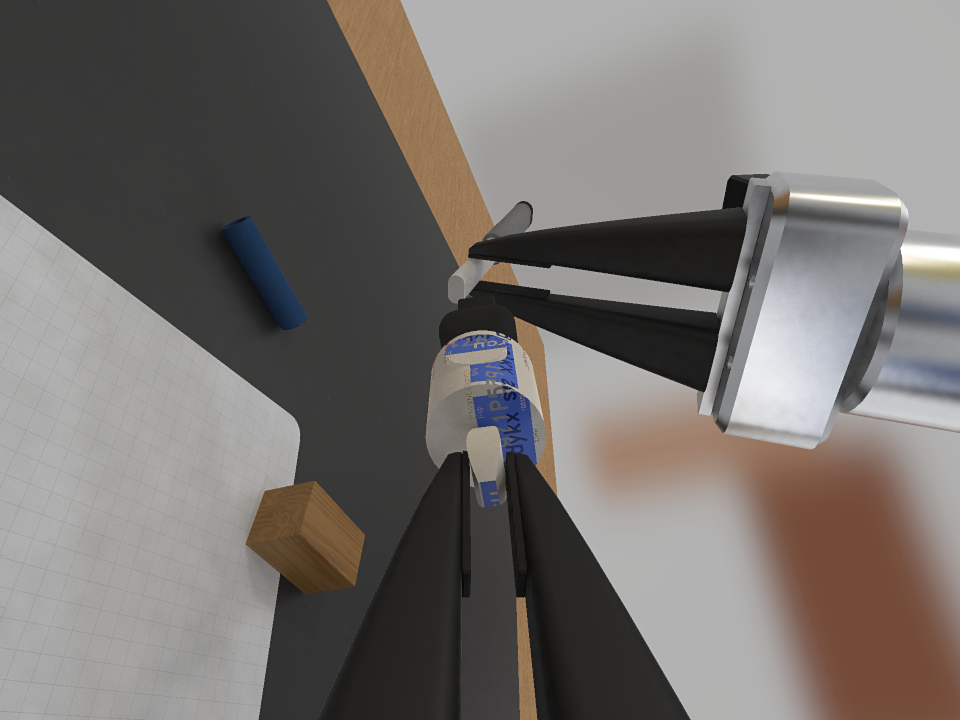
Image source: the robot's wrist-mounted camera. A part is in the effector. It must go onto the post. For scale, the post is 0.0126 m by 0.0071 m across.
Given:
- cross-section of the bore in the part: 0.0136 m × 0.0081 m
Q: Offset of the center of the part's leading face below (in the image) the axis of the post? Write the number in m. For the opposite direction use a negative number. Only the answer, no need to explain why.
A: 0.002
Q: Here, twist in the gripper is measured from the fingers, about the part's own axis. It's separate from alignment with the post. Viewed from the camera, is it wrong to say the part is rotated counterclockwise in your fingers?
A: No
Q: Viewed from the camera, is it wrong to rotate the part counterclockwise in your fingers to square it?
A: Yes
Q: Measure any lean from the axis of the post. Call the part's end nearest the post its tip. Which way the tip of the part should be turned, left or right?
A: It should be turned to the right.
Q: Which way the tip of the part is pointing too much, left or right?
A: It points too much to the left.
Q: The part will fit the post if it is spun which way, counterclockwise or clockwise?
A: clockwise
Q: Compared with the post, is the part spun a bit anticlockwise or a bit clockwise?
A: anticlockwise
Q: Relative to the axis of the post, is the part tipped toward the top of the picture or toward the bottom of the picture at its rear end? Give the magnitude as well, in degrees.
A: 2° down
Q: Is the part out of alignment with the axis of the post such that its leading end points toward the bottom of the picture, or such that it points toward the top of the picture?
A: Up
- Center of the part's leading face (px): (479, 319)
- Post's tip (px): (456, 289)
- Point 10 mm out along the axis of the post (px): (448, 297)
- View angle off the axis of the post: 27°
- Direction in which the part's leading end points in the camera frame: [-0.02, -0.49, 0.87]
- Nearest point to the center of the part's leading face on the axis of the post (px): (436, 311)
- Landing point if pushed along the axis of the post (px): (495, 297)
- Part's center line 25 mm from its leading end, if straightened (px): (460, 347)
